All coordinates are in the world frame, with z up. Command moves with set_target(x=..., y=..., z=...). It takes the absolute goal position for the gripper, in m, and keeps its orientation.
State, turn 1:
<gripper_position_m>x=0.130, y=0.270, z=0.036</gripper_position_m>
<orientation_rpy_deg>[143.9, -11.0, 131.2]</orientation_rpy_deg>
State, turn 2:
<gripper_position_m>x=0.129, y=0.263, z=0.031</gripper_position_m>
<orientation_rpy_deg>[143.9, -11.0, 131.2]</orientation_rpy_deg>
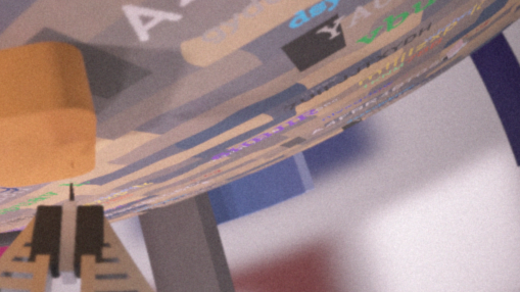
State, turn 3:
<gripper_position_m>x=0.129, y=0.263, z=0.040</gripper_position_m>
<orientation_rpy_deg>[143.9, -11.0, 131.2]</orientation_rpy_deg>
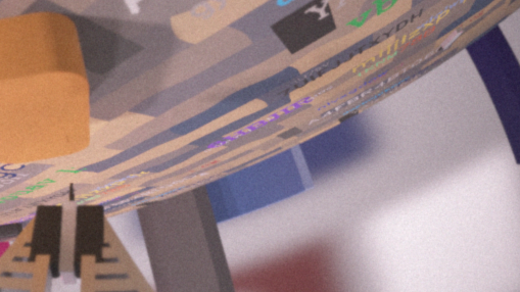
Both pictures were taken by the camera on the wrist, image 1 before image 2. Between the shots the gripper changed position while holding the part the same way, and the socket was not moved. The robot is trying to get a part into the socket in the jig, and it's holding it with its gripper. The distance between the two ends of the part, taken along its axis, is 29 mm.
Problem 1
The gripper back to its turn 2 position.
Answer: set_target(x=0.129, y=0.263, z=0.031)

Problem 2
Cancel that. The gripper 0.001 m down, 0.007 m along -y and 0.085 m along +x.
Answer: set_target(x=0.214, y=0.256, z=0.039)
